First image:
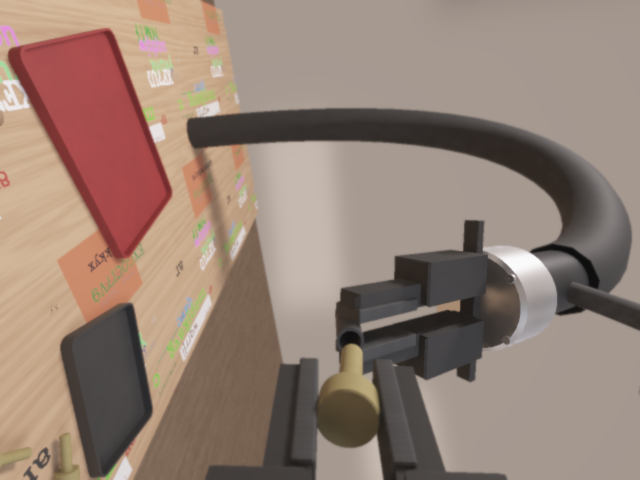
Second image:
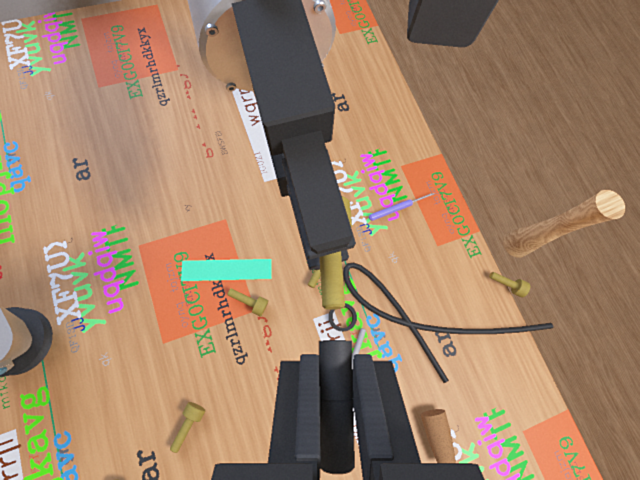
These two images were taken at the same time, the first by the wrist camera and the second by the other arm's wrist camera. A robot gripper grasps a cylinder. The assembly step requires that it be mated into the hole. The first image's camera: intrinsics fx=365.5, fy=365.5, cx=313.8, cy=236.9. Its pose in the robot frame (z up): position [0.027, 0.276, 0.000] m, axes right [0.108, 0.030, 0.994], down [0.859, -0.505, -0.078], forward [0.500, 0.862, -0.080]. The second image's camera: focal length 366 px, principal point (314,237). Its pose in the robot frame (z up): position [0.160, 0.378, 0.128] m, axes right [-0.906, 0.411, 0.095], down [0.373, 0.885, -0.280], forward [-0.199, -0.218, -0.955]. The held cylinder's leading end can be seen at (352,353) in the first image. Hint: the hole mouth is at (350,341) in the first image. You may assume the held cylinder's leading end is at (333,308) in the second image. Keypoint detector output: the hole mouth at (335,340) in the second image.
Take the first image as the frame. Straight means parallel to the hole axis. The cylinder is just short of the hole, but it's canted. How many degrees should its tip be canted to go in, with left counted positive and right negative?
+6°
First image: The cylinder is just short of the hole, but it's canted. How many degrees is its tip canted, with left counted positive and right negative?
-6°
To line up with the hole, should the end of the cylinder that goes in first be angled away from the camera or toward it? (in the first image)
away
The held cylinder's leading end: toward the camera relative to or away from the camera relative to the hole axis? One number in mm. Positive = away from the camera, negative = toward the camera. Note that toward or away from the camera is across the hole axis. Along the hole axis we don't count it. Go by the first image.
0.3
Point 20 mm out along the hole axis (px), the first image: (353,362)
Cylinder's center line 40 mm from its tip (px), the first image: (347,419)
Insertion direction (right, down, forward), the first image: [0.04, -0.11, 0.99]
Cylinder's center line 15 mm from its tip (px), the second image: (331,266)
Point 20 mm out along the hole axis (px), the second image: (334,282)
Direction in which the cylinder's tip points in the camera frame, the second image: [0.05, 0.94, -0.34]
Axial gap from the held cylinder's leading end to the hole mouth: 10.9 mm
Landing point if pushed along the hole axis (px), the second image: (334,340)
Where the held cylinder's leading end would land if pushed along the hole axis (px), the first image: (350,342)
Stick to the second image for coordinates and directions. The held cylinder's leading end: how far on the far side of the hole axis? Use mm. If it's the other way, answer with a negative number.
0.0
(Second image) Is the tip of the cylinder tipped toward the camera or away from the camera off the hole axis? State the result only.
Toward
